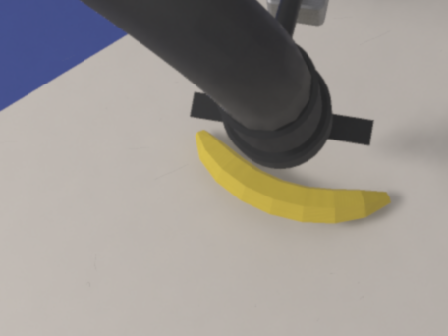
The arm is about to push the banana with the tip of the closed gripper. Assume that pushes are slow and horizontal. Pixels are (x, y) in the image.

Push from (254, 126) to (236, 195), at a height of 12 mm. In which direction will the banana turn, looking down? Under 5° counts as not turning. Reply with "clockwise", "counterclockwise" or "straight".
counterclockwise

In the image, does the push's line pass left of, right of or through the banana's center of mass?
Left of it

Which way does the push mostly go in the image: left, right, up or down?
down
